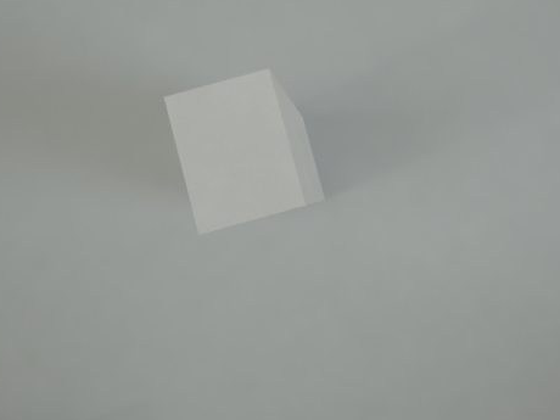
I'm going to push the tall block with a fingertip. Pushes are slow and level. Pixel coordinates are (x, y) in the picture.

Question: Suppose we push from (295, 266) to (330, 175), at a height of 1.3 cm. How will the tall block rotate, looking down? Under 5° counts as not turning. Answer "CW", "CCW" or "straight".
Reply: CCW
